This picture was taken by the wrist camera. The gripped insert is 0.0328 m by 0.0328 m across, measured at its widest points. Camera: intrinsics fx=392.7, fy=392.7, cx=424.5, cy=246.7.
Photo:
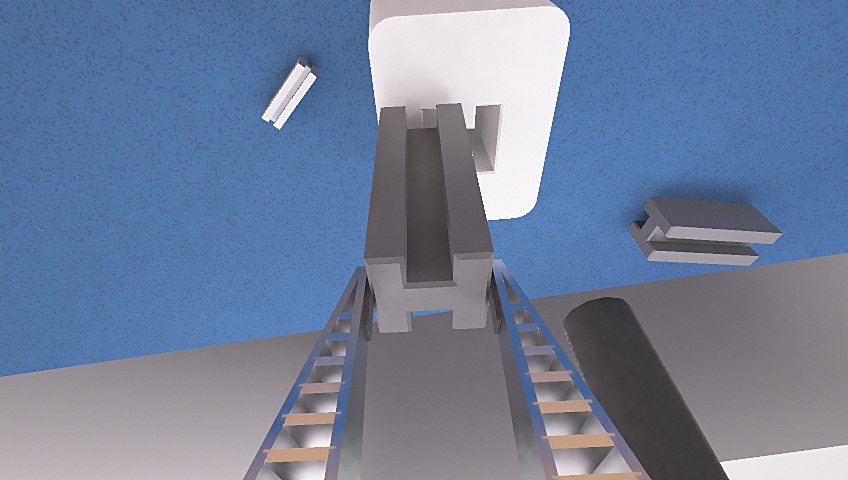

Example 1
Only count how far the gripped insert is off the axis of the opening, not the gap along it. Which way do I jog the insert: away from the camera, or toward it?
away

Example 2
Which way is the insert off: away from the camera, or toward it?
toward

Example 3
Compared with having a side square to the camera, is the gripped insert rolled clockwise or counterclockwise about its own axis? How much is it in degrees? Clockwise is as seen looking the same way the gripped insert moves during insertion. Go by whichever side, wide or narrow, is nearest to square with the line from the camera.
0°

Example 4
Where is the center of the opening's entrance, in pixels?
[461, 143]

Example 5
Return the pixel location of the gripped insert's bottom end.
[422, 140]

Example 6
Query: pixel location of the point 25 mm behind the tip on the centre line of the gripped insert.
[424, 172]

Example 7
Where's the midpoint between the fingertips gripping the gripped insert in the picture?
[429, 271]

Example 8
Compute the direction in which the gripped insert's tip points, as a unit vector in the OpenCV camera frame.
[-0.03, -0.70, 0.72]

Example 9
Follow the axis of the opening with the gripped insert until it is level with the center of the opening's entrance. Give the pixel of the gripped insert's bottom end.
[422, 137]
